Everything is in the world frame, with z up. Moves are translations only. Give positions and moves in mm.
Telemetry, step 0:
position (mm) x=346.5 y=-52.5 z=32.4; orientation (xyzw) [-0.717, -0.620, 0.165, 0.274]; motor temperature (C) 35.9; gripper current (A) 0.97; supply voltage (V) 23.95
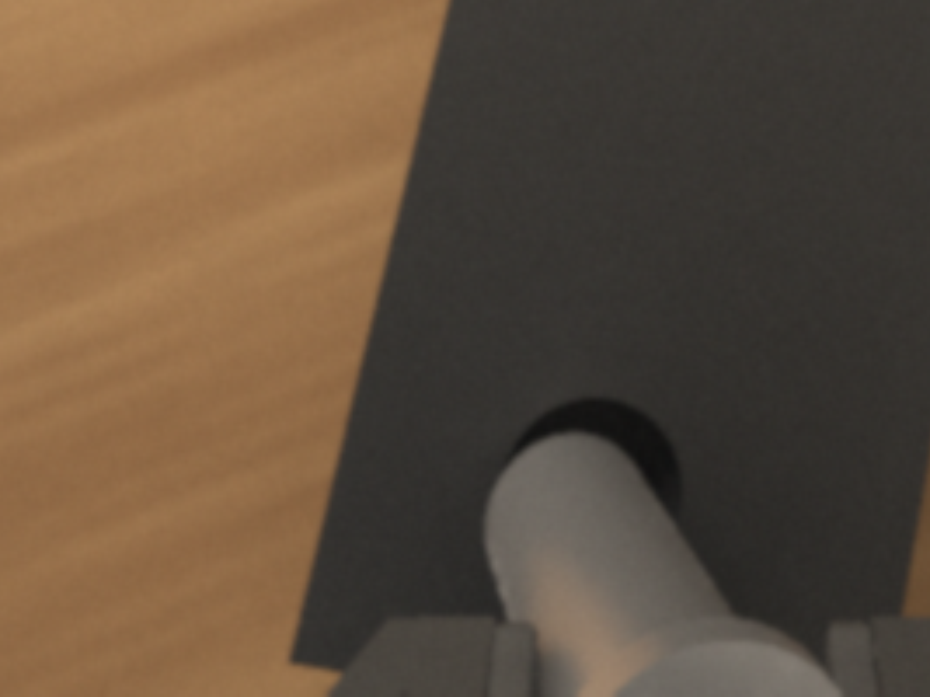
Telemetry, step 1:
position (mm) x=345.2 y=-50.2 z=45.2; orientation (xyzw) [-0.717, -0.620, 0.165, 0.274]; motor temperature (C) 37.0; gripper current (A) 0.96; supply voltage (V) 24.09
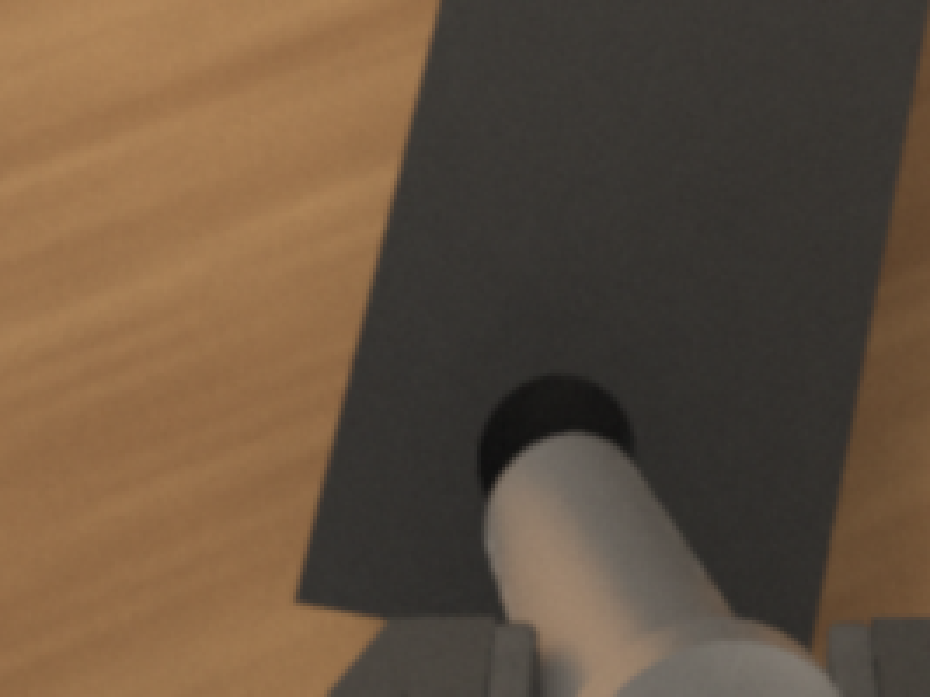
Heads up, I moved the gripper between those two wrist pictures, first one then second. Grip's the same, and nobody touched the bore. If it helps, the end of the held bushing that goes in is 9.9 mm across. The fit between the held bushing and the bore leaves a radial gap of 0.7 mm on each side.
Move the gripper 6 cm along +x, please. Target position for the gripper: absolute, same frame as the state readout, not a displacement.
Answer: x=405.2 y=-50.2 z=45.2

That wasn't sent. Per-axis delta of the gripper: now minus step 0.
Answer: x=-1.3 y=2.3 z=12.8

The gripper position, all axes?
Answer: x=345.2 y=-50.2 z=45.2

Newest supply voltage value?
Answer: 24.09 V
